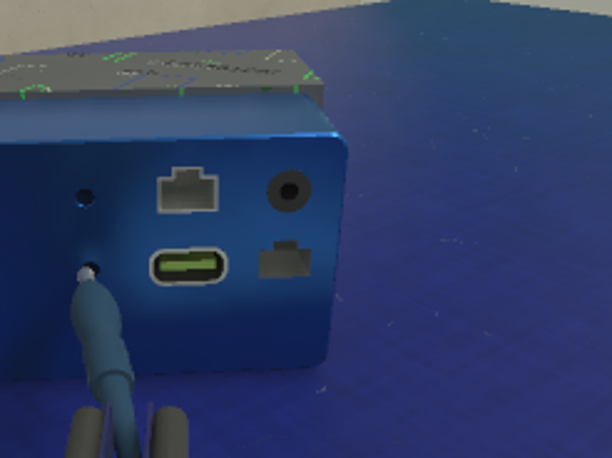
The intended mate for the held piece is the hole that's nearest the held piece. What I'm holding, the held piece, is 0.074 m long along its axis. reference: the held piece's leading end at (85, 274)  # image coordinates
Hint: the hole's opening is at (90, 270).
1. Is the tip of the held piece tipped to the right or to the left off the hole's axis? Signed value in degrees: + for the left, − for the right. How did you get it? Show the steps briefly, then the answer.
Tip at (85, 274)
50 mm back along its center line: (115, 400)
If it were straight, that would be at (70, 404)
The difference has a component of 44.8 px to the right
At about 5.72 px/mm, that's 44.8 / 5.72 = 7.8 mm
Its tail end leans asin(7.8 / 50) = 9° that way, so its tip points to the left
So: 9
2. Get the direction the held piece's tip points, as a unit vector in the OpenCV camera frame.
[-0.22, -0.49, 0.84]
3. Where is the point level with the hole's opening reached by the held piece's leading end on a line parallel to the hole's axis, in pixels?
(85, 270)
